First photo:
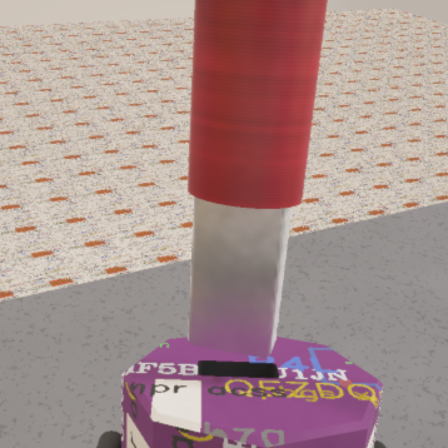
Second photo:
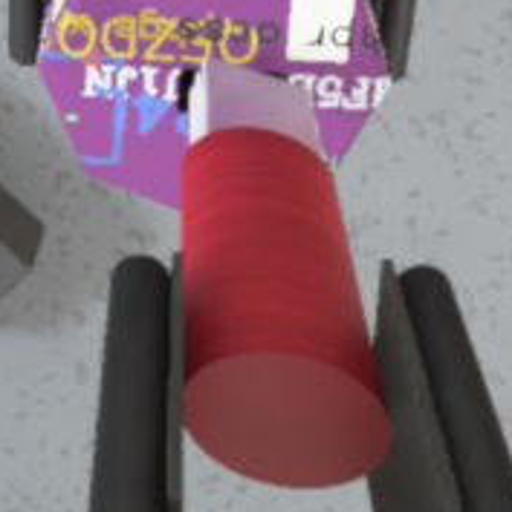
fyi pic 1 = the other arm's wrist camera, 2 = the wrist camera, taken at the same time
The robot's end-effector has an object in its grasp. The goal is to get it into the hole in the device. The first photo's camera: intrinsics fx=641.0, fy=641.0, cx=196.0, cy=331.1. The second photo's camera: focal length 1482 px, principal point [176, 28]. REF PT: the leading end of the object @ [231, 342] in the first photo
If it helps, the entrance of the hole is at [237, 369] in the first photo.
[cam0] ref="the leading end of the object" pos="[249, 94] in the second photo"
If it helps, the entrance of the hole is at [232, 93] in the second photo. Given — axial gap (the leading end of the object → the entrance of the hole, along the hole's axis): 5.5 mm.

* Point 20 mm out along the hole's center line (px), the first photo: [246, 237]
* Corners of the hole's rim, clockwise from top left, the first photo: [197, 360], [276, 362], [280, 378], [197, 375]
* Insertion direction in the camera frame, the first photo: [-0.04, 0.94, 0.35]
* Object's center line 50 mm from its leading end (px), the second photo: [277, 342]
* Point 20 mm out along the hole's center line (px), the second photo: [238, 194]
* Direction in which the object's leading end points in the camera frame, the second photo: [0.00, -0.33, 0.95]
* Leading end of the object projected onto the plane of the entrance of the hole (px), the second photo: [247, 69]
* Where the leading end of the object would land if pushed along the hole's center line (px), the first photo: [229, 377]
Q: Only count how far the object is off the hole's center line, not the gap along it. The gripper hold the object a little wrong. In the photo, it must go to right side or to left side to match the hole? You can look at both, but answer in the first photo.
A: Right side
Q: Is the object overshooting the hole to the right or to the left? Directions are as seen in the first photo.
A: left
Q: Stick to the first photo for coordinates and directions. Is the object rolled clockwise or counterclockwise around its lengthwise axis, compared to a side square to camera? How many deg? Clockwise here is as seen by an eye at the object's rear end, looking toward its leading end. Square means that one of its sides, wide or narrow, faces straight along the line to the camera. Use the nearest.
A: Clockwise, 11°
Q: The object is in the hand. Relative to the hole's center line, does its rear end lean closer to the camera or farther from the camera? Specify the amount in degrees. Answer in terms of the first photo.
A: Closer, 8°
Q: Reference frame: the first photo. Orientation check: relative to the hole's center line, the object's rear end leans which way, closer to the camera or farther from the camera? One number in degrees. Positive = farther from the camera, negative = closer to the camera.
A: -8
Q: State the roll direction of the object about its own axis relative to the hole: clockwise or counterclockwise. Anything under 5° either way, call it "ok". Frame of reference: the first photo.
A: Clockwise
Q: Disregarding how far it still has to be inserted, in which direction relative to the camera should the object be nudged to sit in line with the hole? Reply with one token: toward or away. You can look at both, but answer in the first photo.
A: away
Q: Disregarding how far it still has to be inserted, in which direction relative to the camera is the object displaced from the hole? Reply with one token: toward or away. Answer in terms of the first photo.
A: toward
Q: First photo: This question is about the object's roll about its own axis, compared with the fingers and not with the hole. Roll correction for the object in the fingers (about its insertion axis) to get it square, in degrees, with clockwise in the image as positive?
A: -16°
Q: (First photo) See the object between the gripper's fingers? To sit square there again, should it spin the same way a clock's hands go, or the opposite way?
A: It should spin the opposite way to a clock's hands, by 16°.
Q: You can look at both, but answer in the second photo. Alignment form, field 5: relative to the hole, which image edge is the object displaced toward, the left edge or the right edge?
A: Right edge
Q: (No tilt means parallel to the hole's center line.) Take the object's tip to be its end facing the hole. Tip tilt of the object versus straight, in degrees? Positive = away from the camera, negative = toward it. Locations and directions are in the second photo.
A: +8°
